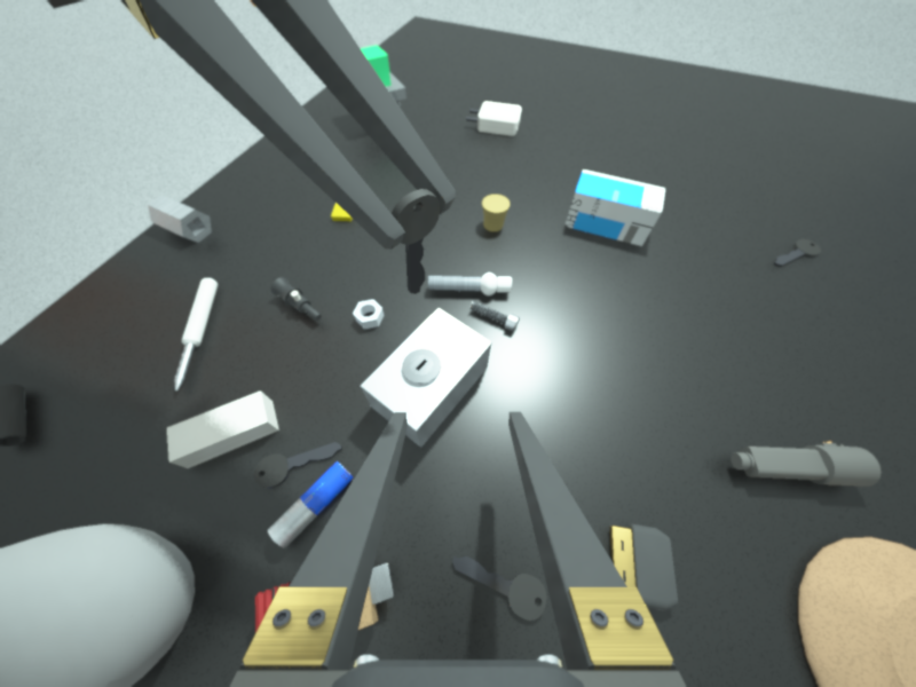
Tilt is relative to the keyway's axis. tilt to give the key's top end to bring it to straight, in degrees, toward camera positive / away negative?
-3°
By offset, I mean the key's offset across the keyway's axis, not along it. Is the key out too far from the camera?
Yes
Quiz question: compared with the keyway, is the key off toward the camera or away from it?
Away from it
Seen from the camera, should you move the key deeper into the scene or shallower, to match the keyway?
Shallower
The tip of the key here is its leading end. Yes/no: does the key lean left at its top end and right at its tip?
no
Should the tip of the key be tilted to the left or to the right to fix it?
The tip should be tilted to the right.
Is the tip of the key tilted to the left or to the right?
The tip is tilted to the left.
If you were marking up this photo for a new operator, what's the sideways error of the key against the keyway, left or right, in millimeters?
Right, 3.4 mm
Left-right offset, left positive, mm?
-3.4 mm
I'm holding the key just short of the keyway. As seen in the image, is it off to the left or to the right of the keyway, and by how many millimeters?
To the right, 3.4 mm
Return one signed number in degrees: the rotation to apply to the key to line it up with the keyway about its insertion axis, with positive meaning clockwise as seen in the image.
-13
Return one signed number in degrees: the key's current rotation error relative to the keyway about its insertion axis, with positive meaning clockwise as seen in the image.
13
